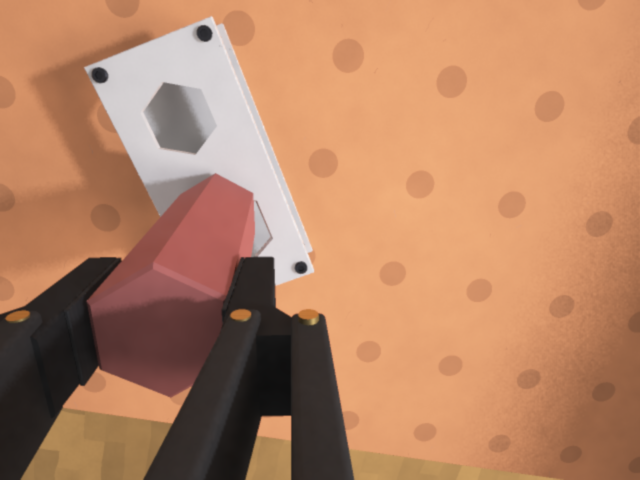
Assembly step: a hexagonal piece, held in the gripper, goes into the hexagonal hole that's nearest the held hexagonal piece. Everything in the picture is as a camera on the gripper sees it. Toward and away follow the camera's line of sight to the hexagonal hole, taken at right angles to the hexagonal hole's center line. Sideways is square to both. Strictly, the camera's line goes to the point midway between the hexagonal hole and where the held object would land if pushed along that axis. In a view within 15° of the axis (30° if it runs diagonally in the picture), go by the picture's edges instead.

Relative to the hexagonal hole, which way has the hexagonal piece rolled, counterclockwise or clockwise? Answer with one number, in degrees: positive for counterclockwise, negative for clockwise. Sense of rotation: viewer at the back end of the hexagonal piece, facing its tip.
-20

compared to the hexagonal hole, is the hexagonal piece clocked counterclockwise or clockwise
clockwise

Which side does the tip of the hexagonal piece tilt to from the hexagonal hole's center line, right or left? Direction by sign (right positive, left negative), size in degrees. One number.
-1

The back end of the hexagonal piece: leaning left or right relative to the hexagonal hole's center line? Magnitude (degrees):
Right, 1°

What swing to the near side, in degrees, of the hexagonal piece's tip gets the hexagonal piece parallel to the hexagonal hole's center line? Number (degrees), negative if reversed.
1

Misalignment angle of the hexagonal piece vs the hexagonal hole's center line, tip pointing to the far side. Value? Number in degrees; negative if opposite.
1

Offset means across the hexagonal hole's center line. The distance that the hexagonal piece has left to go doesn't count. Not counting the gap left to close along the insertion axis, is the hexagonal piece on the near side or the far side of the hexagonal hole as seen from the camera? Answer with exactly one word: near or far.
near

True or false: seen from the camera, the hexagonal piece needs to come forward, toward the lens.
False

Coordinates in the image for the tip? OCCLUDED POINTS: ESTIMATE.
[218, 212]

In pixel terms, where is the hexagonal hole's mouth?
[230, 232]

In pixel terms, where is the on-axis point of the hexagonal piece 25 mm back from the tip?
[211, 228]

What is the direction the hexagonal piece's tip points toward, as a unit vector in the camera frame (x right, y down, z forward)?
[-0.08, -0.33, 0.94]

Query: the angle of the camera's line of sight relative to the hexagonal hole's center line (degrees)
21°

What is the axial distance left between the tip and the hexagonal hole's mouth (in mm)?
2.2 mm

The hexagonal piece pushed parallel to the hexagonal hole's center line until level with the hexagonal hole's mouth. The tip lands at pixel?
[219, 211]

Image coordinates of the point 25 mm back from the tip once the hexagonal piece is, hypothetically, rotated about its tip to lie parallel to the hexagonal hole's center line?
[209, 228]
